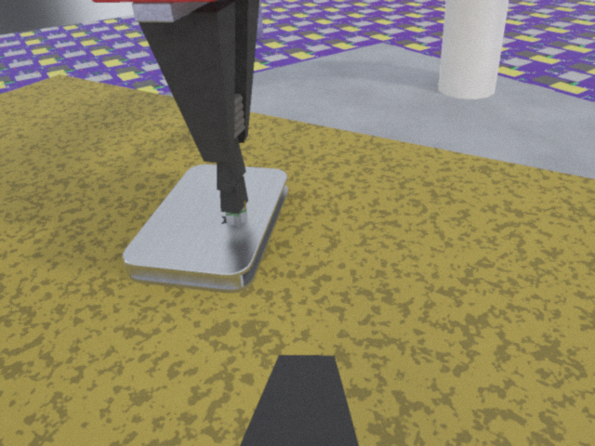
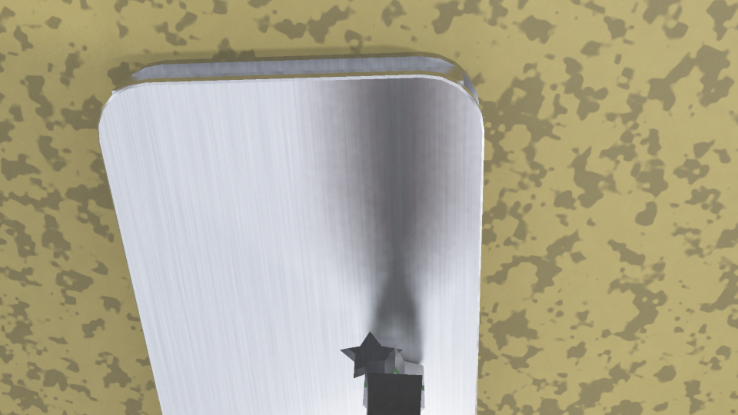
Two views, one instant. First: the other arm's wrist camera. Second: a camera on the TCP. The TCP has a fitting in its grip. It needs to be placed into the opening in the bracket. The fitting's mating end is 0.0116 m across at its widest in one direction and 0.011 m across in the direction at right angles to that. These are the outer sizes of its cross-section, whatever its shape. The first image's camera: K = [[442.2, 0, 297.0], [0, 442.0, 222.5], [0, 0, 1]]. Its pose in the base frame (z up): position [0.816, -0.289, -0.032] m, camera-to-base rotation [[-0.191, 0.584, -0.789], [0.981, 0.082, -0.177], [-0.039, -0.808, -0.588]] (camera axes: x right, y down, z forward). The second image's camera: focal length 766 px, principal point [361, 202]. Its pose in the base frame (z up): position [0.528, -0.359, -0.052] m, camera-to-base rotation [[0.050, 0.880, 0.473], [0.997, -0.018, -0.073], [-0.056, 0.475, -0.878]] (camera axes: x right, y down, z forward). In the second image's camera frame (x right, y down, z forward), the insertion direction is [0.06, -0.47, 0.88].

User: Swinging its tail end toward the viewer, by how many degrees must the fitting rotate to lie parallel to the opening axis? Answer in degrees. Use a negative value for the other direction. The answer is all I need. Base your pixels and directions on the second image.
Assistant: -3
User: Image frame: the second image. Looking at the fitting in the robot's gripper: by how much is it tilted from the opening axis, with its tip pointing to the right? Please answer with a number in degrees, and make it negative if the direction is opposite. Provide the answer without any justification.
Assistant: 0
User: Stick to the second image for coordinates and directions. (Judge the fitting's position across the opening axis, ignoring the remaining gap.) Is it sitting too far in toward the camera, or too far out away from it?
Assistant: Too far out away from it
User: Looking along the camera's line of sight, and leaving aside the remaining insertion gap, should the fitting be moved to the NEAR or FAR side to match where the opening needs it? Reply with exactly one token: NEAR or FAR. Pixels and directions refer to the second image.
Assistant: NEAR
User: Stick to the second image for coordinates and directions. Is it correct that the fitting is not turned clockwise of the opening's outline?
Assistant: No
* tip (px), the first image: [236, 222]
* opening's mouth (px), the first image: [230, 219]
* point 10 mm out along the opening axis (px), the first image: [228, 204]
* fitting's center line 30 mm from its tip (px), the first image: [231, 172]
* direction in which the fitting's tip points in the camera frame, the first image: [0.02, 0.84, 0.54]
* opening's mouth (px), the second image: [371, 357]
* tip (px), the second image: [394, 370]
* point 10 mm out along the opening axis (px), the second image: [369, 392]
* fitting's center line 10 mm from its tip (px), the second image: [393, 403]
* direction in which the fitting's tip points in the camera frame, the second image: [0.05, -0.42, 0.90]
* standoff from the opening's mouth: 0.0 cm
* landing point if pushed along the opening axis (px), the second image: [394, 369]
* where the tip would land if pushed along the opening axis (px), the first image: [236, 222]
